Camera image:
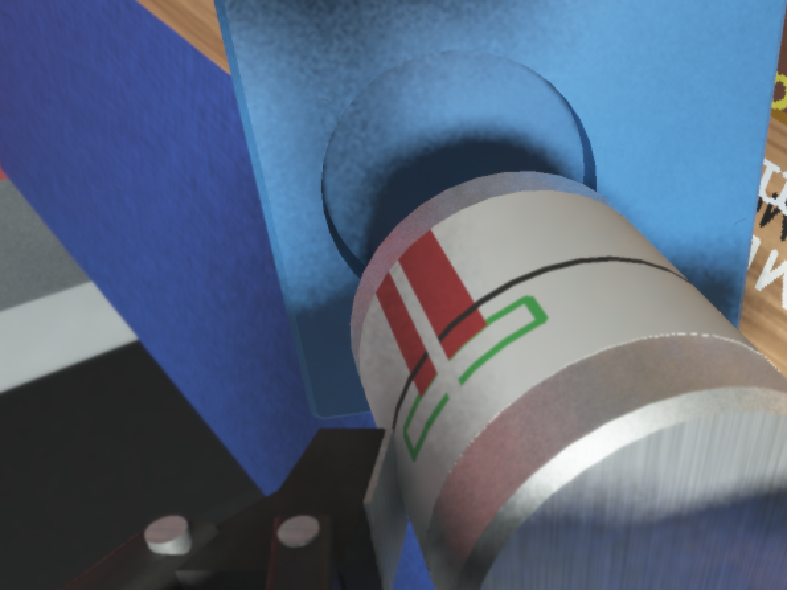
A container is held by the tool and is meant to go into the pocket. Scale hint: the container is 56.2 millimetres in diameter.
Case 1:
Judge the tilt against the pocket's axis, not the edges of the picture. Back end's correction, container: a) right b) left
b

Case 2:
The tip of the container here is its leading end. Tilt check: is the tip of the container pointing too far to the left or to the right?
left

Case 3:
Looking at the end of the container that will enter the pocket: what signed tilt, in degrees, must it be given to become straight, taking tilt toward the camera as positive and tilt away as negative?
-6°

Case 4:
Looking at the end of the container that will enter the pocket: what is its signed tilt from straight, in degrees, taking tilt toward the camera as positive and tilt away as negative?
6°

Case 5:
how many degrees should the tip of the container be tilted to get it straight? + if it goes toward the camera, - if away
-6°

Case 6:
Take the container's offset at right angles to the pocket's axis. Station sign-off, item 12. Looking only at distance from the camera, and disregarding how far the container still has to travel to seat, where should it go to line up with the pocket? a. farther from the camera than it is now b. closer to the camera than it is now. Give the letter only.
b

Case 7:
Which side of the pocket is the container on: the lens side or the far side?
the far side
